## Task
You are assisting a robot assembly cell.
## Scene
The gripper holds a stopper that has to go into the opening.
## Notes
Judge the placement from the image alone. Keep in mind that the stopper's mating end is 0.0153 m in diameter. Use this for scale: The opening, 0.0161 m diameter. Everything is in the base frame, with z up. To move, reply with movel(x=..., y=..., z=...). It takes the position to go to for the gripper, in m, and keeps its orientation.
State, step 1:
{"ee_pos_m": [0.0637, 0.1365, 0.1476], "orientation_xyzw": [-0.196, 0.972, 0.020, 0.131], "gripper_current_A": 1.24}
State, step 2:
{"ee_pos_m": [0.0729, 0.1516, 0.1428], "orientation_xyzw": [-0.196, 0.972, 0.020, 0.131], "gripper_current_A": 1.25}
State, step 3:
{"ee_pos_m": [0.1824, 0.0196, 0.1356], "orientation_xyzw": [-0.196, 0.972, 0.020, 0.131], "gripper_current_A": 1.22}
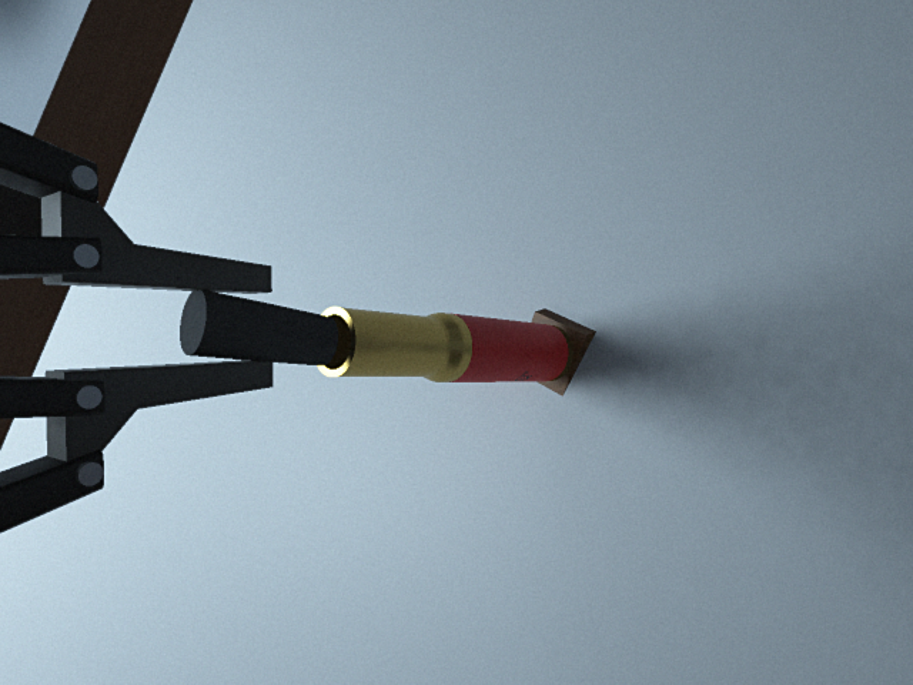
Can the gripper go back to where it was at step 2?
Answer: movel(x=0.0729, y=0.1516, z=0.1428)
